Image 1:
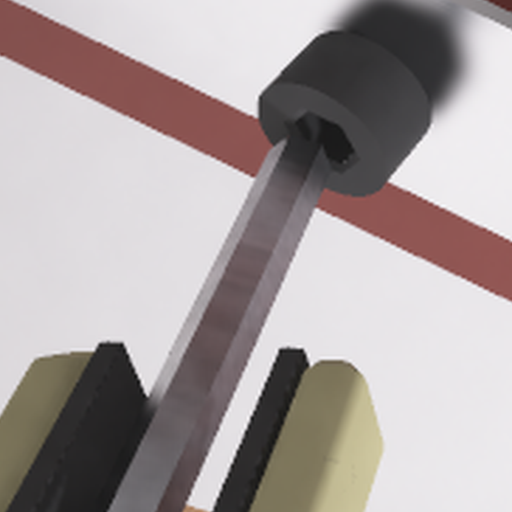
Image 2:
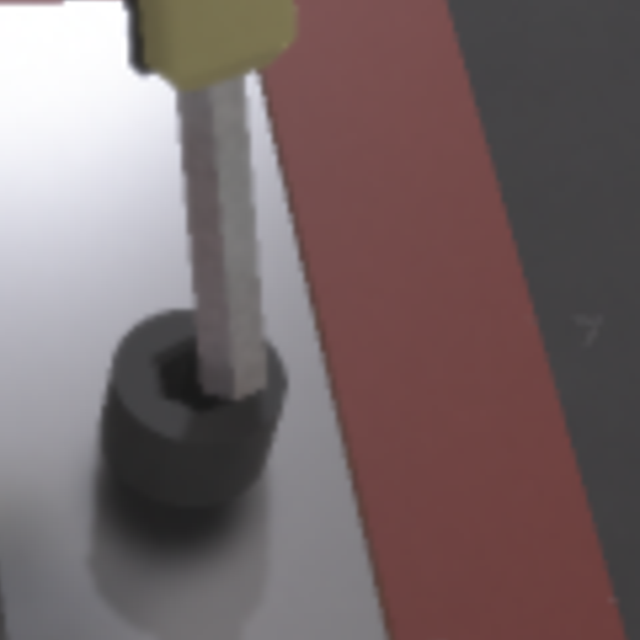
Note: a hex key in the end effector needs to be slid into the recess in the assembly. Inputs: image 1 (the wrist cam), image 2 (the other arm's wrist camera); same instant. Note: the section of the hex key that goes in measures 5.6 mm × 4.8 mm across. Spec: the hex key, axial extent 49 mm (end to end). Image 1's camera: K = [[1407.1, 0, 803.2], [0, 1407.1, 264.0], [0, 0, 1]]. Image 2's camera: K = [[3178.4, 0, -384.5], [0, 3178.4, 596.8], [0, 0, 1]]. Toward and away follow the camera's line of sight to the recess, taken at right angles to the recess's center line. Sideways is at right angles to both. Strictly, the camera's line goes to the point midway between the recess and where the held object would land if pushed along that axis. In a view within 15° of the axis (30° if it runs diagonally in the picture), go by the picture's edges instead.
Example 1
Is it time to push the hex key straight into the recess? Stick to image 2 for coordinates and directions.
No. Swing the hex key's tail end 15 degrees right and 13 degrees closer to the camera, pivoting on its leading end. Turn it 7 degrees counterclockwise, as seen from its tail end. Shift the hex key 2.6 mm left and 0.6 mm farther from the camera. Then push it straight in.

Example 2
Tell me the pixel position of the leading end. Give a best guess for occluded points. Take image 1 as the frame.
(302, 156)

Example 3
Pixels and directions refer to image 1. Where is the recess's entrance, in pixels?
(321, 141)

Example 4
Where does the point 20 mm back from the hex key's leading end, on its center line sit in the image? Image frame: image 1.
(230, 310)

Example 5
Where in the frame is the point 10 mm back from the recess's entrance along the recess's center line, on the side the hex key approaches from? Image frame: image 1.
(255, 216)

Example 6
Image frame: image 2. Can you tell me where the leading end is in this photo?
(234, 382)

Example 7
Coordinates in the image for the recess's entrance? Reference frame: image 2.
(199, 375)

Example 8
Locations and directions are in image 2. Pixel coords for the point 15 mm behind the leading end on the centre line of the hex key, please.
(220, 211)

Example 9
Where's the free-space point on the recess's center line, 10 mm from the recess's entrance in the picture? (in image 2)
(220, 287)

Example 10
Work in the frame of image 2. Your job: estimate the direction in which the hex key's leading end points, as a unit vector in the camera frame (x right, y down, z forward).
[0.18, 0.78, 0.60]

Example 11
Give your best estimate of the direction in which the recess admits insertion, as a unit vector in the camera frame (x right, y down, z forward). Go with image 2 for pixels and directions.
[-0.01, 0.58, 0.81]

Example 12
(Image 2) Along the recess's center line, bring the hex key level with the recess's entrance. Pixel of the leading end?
(232, 389)

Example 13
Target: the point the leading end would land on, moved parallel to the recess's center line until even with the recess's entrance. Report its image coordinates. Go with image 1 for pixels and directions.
(307, 150)

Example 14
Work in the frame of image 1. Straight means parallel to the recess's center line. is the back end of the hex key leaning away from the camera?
no

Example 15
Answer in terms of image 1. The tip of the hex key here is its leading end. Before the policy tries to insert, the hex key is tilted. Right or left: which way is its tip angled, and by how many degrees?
Left, 11 degrees

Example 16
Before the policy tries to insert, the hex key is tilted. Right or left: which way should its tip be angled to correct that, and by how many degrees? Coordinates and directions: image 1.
Right, 11 degrees
